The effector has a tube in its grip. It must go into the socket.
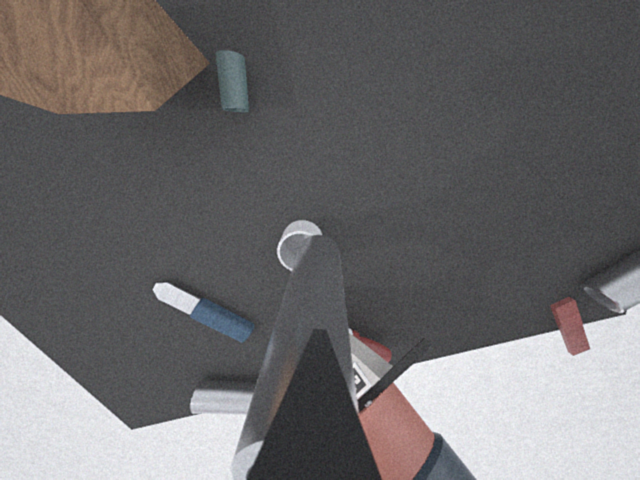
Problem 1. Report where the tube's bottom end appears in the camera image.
[318, 254]

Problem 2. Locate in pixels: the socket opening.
[300, 252]

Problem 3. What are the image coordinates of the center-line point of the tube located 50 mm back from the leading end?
[315, 293]

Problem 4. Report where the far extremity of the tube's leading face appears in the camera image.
[316, 271]

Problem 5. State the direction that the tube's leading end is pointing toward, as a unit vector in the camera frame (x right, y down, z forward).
[0.03, -0.37, 0.93]

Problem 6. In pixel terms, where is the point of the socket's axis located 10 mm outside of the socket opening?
[299, 258]

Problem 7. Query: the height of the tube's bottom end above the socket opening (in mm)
2.2 mm

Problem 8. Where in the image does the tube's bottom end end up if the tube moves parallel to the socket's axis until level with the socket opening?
[318, 252]

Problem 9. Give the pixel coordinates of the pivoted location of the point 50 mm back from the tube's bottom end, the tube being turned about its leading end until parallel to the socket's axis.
[318, 294]

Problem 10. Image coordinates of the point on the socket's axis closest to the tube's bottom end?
[300, 254]

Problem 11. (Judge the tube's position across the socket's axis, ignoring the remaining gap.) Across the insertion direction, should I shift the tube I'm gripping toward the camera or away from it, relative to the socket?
I should shift it away from the camera.

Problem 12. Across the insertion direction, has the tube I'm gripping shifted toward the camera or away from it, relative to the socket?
It has shifted toward the camera.

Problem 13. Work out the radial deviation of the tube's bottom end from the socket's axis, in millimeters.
14.0 mm
